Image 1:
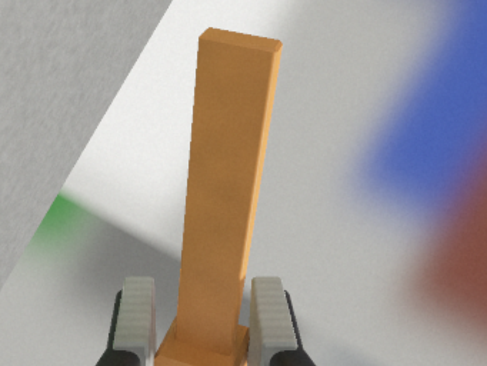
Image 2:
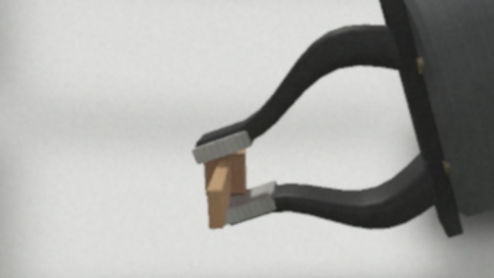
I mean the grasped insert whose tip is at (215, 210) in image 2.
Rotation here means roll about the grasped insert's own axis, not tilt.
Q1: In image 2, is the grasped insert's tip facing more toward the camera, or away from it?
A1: toward

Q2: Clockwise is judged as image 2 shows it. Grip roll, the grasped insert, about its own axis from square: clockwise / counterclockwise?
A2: clockwise
